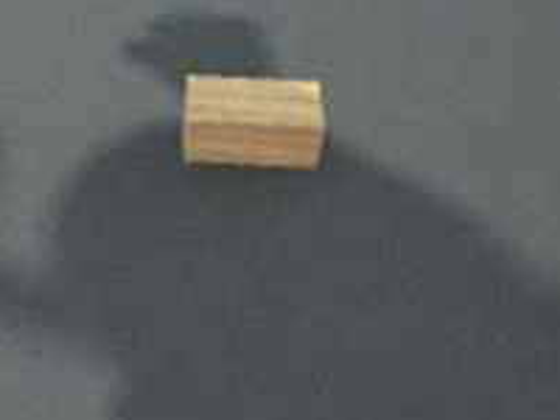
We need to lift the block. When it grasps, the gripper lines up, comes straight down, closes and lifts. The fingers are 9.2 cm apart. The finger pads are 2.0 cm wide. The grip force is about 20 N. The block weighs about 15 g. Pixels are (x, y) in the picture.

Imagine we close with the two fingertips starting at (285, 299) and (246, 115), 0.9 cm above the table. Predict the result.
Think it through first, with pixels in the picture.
Way in: a finger hits the block at (224, 92).
Answer: A finger hits the block on the way in.
